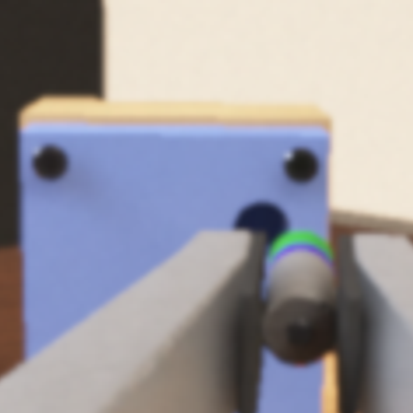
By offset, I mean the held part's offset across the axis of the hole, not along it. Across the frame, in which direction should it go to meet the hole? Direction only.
left

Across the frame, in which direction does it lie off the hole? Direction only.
right

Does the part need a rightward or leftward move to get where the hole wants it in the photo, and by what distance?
Leftward, 5 mm

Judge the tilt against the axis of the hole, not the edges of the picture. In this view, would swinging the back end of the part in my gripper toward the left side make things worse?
Yes
